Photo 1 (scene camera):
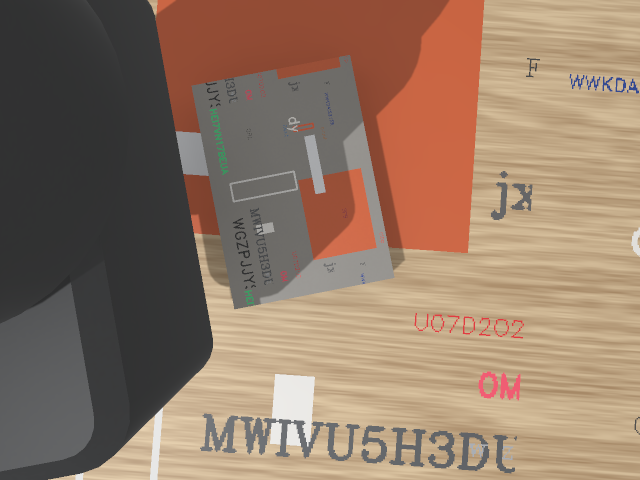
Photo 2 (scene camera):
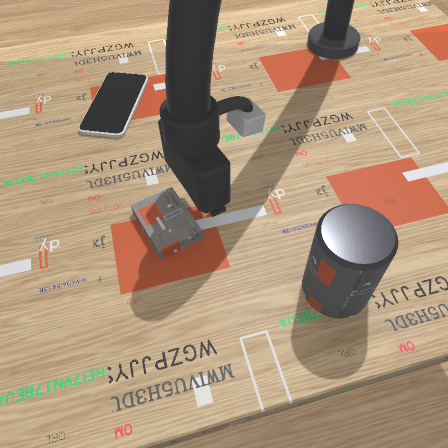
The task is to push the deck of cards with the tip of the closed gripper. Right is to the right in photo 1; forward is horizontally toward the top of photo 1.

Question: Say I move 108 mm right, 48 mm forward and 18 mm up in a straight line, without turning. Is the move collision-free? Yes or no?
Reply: No
